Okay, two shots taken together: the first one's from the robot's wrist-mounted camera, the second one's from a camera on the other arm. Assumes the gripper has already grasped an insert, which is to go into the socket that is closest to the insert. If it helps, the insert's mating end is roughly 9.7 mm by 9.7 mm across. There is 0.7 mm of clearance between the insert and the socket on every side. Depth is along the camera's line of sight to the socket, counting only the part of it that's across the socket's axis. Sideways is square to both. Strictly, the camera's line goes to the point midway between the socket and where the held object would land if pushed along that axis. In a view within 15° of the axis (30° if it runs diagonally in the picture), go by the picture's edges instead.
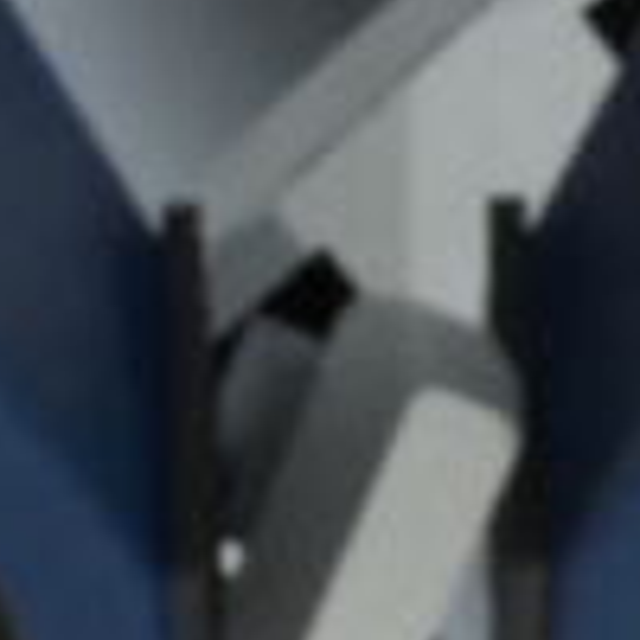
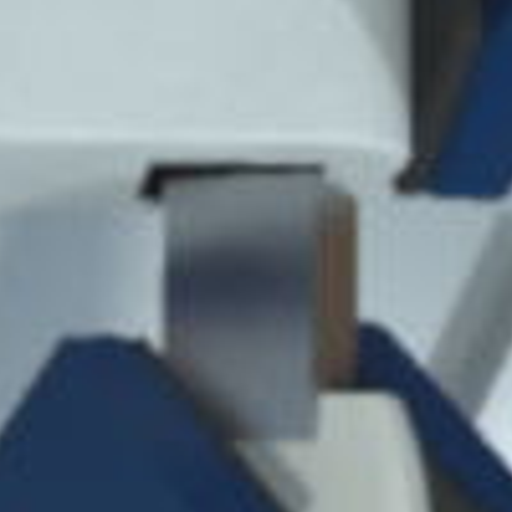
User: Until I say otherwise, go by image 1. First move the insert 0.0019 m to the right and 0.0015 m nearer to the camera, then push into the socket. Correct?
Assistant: Not yet. Tilt the insert's rear end 3 degrees further from the camera, pivoting on its leading end. Turn it 25 degrees clockwise, as seen from its rear end. Then make that move, and push it straight in.

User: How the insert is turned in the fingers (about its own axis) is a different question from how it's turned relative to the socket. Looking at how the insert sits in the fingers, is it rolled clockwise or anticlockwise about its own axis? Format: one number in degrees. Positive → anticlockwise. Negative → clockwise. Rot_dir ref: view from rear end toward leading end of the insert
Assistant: -26

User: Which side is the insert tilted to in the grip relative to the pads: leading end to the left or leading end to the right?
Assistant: Left

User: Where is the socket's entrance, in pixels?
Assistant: [311, 385]

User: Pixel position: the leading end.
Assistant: [298, 427]

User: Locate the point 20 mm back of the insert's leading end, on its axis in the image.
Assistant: [345, 500]

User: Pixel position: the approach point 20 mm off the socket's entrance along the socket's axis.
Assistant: [369, 475]

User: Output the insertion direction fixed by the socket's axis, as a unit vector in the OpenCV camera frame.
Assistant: [-0.18, -0.44, 0.88]

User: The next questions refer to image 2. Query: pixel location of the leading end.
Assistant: [263, 187]

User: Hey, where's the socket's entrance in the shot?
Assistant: [228, 182]

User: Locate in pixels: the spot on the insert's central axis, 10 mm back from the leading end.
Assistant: [259, 343]

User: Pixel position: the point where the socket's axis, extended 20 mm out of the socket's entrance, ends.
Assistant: [229, 493]

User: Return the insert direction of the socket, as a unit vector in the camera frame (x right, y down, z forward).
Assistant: [0.01, -0.99, 0.11]

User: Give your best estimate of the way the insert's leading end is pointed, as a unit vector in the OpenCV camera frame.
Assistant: [0.03, -1.00, 0.06]

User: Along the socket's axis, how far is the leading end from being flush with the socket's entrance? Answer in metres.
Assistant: 0.0005 m

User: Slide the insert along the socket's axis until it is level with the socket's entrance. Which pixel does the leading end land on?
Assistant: [263, 178]

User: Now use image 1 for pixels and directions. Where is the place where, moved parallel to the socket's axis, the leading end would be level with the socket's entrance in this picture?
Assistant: [296, 425]

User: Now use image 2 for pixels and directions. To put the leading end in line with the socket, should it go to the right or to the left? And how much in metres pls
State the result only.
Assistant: Left, 0.0022 m

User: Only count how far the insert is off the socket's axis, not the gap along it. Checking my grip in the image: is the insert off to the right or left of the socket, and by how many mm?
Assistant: Right, 2.2 mm

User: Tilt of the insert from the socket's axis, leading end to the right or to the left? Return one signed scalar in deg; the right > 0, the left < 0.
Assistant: 2
